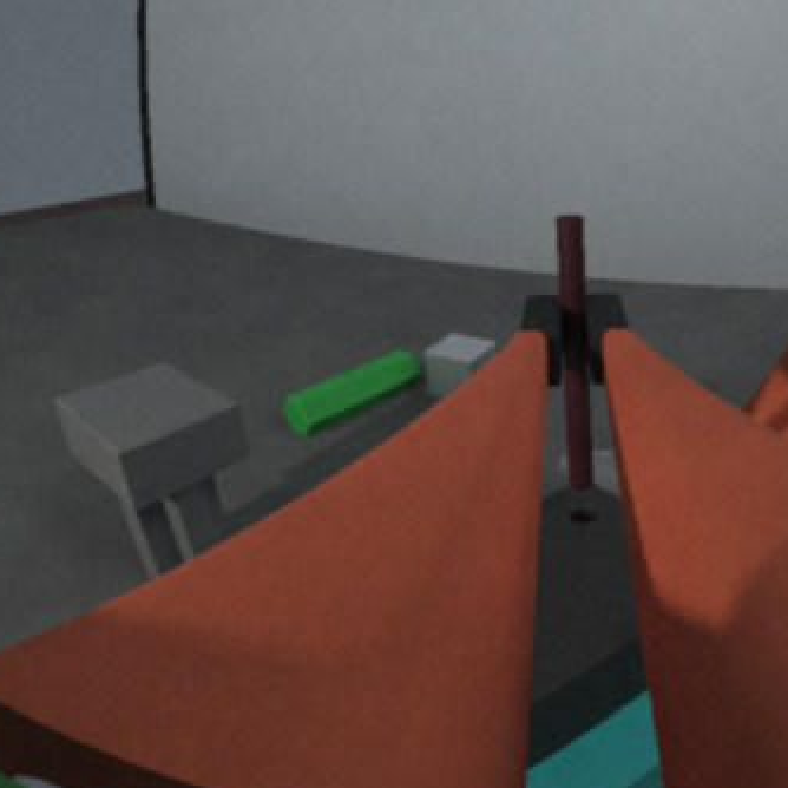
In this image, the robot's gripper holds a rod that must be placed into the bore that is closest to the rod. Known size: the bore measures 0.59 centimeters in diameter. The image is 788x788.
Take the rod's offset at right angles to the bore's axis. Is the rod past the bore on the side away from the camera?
Yes
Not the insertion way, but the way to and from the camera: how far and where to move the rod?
2.4 mm closer to the camera
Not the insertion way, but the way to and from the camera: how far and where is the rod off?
2.4 mm too far from the camera
